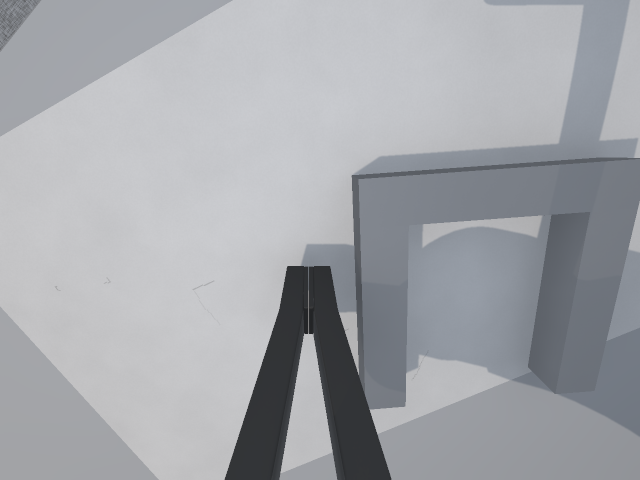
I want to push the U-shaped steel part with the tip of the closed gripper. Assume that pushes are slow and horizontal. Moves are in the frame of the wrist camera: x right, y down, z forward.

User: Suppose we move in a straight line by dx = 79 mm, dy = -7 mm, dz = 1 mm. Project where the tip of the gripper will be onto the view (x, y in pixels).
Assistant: [468, 266]

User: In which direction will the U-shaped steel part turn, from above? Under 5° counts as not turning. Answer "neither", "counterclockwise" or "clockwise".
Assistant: neither
